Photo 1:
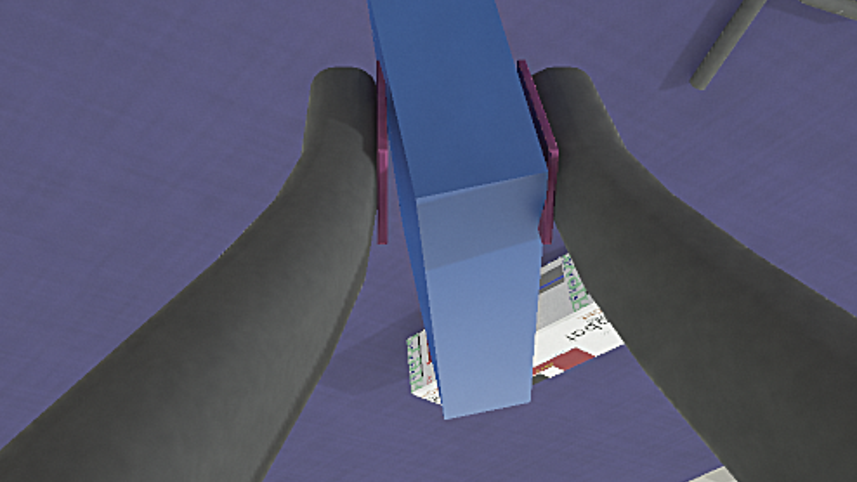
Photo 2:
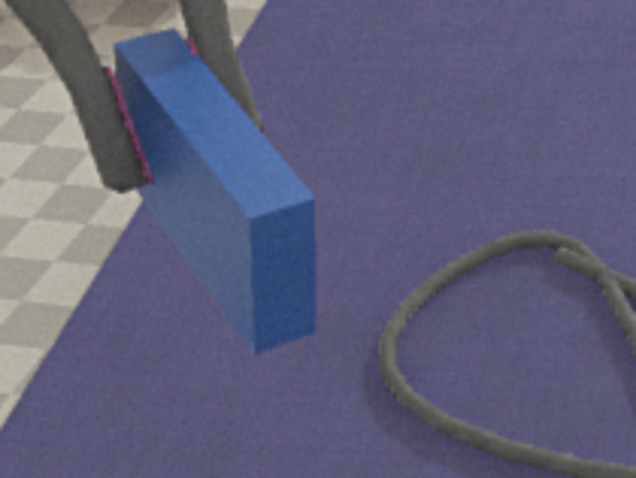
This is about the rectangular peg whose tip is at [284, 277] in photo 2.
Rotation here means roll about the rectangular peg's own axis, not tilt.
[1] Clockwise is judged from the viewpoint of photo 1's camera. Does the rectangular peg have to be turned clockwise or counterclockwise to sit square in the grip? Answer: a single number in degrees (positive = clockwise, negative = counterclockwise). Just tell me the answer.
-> 10
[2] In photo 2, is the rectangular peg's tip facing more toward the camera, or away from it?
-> toward
